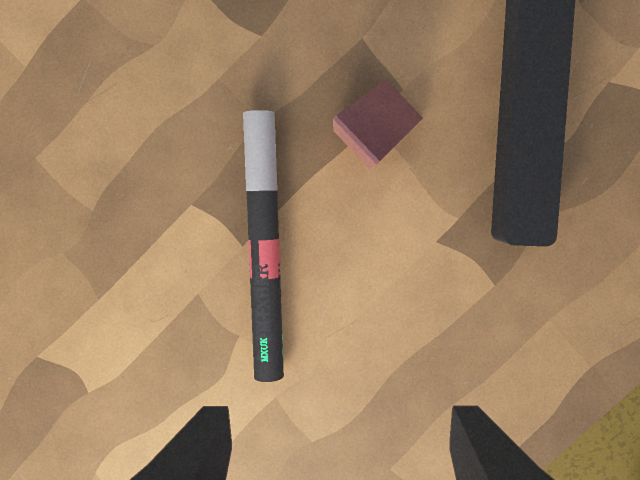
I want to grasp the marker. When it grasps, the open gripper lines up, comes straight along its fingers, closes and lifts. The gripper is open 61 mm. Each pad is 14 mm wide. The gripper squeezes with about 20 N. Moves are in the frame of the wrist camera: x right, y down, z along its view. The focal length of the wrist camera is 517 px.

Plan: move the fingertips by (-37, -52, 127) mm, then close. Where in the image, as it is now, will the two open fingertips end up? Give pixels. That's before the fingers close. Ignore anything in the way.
(202, 238) and (318, 237)

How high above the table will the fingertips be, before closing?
10 mm

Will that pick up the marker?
Yes.
